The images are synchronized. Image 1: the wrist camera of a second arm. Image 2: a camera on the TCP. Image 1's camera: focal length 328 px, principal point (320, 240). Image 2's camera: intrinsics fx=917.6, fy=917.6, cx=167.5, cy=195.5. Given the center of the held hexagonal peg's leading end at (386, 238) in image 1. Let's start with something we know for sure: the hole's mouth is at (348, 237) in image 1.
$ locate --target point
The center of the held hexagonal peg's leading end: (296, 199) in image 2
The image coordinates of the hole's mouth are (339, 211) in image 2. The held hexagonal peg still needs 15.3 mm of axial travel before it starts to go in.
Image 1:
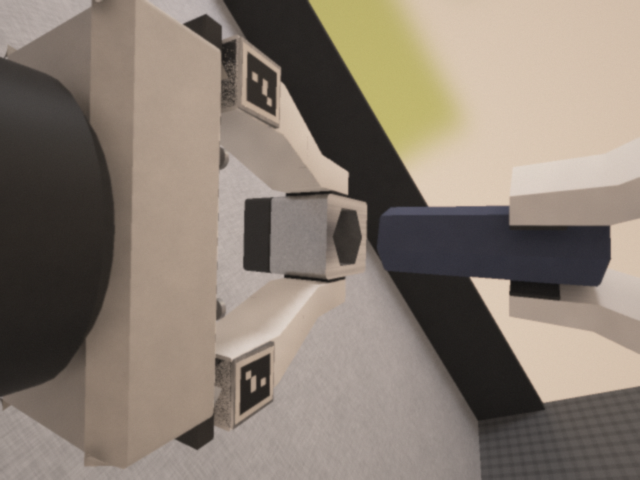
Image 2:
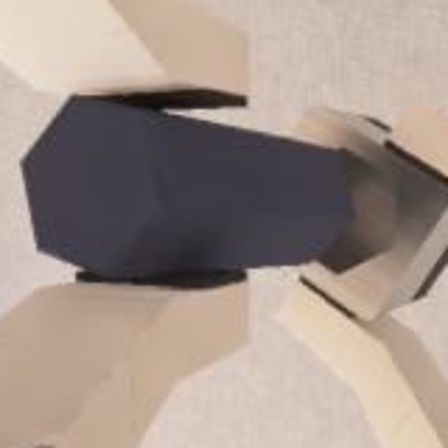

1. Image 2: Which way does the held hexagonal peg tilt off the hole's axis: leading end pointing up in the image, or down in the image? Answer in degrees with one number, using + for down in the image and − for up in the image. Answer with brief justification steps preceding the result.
Leading end at (296, 199)
50 mm back along its center line: (165, 189)
If it were straight, that would be at (180, 202)
The difference has a component of 13.7 px up in the image
At about 6.34 px/mm, that's 13.7 / 6.34 = 2.2 mm
Its back end leans asin(2.2 / 50) = 3° that way, so its leading end points down in the image
So: 3
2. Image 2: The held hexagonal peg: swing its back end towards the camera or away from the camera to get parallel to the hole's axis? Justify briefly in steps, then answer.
Leading end at (296, 199)
50 mm back along its center line: (165, 189)
If it were straight, that would be at (180, 202)
The difference has a component of 14.7 px away from the camera
At about 5.55 px/mm, that's 14.7 / 5.55 = 2.6 mm
Its back end leans asin(2.6 / 50) = 3° that way, so its leading end points towards the camera
So: towards
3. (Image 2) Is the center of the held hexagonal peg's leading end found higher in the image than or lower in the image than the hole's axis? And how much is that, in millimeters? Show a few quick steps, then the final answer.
Leading end at (296, 199), hole at (339, 211)
Gap along the axis ≈ 15.3 mm
Pushed straight in, it lands at (322, 198)
Its miss has a component of 13.5 px up in the image
Scale that way ≈ 4.59 px/mm
Offset = 13.5 / 4.59 = 2.9 mm
So: higher, 2.9 mm
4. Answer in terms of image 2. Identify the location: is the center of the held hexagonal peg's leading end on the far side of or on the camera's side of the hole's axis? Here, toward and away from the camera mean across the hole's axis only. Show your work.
Image 2: leading end at (296, 199), hole at (339, 211)
Image 1: leading end at (386, 238), hole at (348, 237)
Let g be the gap along the axis, d the offset away from image 2's camera, and s the offset downward in image 2
s ≈ -2.9 mm
In image 2 it looks 8.4 mm out along the axis: 0.32 g + 0.95 d + 0.02 s = 8.4
In image 1 it looks 15.8 mm out along the axis: 0.89 g + 0.37 d - 0.27 s = 15.8
Solving: g = 15.3 mm, d = 3.7 mm
So: far side
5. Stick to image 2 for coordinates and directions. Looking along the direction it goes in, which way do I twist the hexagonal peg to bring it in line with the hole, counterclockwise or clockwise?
Twist it 18° clockwise.
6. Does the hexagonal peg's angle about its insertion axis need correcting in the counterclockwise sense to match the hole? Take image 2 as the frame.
No.
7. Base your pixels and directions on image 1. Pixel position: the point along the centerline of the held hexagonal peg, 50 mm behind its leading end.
(525, 242)
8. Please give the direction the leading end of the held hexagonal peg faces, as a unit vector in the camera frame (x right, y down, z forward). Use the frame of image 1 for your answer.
[-0.88, -0.03, 0.47]
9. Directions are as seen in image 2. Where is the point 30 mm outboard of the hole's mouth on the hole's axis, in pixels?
(288, 214)
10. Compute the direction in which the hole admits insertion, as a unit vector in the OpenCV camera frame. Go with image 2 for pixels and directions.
[0.49, -0.01, 0.87]
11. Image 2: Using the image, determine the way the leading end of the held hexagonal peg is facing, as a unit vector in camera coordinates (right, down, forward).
[0.54, 0.03, 0.84]
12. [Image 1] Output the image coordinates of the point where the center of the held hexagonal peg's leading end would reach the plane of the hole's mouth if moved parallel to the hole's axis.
(353, 237)
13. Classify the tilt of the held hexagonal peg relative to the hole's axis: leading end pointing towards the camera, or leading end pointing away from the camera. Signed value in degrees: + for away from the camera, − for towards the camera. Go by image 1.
-4
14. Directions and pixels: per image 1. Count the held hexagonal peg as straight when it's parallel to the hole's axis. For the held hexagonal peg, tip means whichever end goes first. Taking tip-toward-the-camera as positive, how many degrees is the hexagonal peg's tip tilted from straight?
4 degrees
